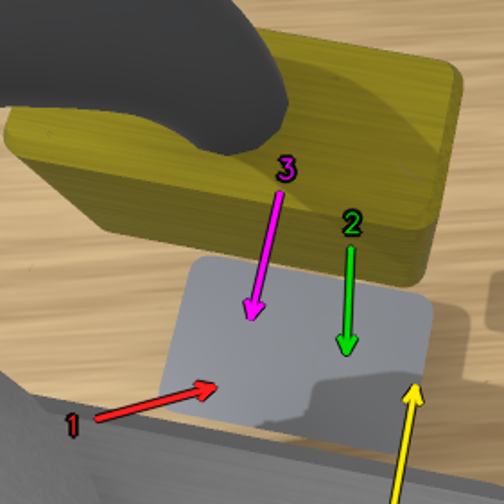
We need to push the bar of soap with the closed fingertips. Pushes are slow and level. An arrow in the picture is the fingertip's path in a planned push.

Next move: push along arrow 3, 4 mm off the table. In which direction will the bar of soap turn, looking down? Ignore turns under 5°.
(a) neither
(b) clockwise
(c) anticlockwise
c
